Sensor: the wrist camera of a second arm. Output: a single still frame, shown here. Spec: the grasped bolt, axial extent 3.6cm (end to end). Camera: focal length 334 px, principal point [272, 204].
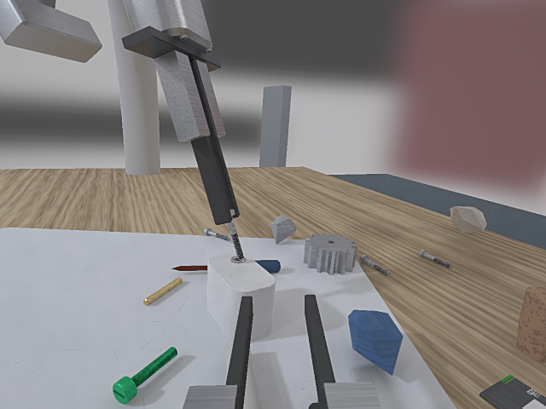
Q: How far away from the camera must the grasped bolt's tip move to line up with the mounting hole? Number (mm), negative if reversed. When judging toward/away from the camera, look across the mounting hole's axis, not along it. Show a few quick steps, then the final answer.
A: Leading end at [241, 258], mounting hole at [238, 258]
Gap along the axis ≈ 1.9 mm
Pushed straight in, it lands at [241, 261]
Its miss has a component of 2.5 px nearer to the camera
Scale that way ≈ 0.59 px/mm
Offset = 2.5 / 0.59 = 4.2 mm
So: 4.2
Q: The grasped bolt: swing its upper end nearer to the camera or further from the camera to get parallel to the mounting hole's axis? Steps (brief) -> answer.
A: Leading end at [241, 258]
20 mm back along its center line: [233, 232]
If it were straight, that would be at [242, 232]
The difference has a component of 1.5 px further from the camera
At about 0.5 px/mm, that's 1.5 / 0.5 = 3.0 mm
Its upper end leans asin(3.0 / 20) = 9° that way, so its leading end points nearer to the camera
So: nearer
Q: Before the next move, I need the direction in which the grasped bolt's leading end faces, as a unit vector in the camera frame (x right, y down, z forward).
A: [0.26, 0.96, 0.13]
